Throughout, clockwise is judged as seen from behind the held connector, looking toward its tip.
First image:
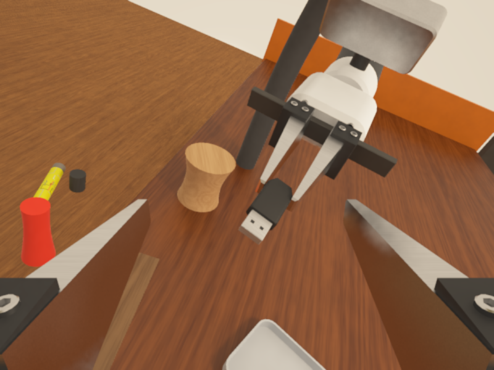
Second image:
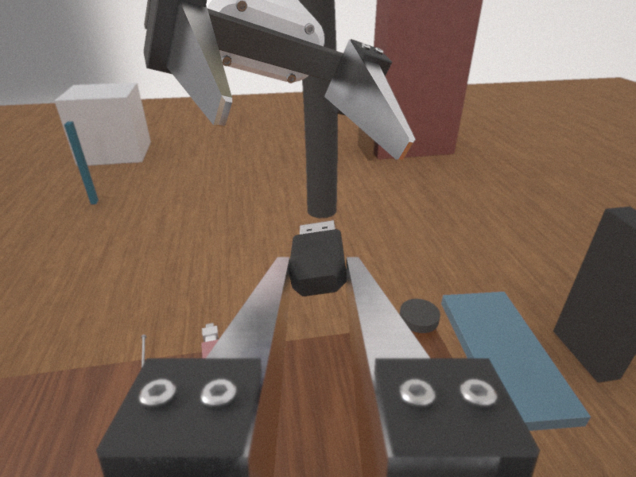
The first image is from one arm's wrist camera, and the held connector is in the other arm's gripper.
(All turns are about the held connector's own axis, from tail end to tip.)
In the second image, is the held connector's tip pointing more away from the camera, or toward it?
Away
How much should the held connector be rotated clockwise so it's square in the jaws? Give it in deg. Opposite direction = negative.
9
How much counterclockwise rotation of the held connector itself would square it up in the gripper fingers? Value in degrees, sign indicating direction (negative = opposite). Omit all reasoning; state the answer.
-9
